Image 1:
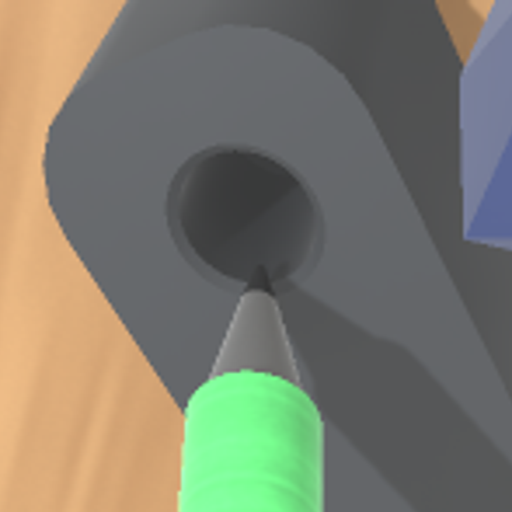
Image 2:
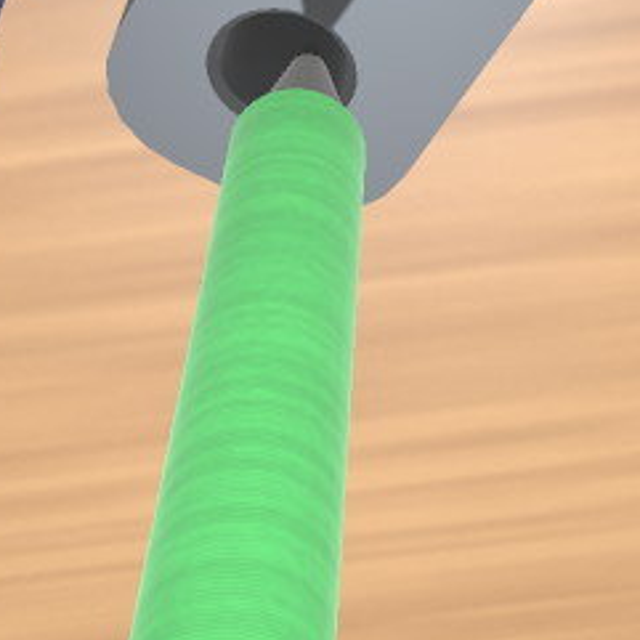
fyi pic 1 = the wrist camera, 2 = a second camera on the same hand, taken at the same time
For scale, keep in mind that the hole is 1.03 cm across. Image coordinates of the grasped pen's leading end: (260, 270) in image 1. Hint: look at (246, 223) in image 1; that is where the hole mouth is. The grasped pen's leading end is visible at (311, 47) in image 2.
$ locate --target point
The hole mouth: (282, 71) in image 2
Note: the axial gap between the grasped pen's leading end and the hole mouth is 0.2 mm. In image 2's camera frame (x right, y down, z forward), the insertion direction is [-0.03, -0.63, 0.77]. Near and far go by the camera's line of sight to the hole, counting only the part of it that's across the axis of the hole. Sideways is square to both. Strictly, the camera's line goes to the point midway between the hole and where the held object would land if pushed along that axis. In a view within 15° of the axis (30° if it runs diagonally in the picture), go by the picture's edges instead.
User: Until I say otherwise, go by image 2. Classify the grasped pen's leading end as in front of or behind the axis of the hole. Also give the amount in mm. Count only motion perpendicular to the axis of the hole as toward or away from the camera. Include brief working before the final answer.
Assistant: Image 2: leading end at (311, 47), hole at (282, 71)
Image 1: leading end at (260, 270), hole at (246, 223)
Let g be the gap along the axis, d the offset away from image 2's camera, and s the offset to the right in image 2
s ≈ 1.8 mm
In image 2 it looks -2.4 mm out along the axis: 0.59 g + 0.81 d - 0.01 s = -2.4
In image 1 it looks 2.8 mm out along the axis: 0.44 g - 0.38 d + 0.81 s = 2.8
Solving: g = 0.3 mm, d = -3.2 mm
Final answer: in front, 3.2 mm

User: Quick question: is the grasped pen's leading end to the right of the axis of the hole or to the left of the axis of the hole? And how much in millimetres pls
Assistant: right, 1.8 mm

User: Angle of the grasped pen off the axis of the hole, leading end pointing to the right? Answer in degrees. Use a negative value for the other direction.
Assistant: -2

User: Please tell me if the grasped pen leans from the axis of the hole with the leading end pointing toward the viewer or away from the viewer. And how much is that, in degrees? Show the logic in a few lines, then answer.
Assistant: Leading end at (311, 47)
50 mm back along its center line: (264, 406)
If it were straight, that would be at (203, 526)
The difference has a component of 116.3 px toward the viewer
At about 11.98 px/mm, that's 116.3 / 11.98 = 9.7 mm
Its tail end leans asin(9.7 / 50) = 11° that way, so its leading end points away from the viewer
Final answer: away, 11°
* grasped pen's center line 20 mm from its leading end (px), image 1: (253, 444)
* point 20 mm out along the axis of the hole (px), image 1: (201, 353)
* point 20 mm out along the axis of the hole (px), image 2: (243, 230)
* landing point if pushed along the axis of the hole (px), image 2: (311, 45)
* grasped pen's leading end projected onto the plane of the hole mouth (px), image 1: (260, 268)

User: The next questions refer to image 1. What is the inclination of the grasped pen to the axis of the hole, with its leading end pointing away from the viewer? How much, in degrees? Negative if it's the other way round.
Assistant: -7

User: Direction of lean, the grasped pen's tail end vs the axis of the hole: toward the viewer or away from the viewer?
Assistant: away
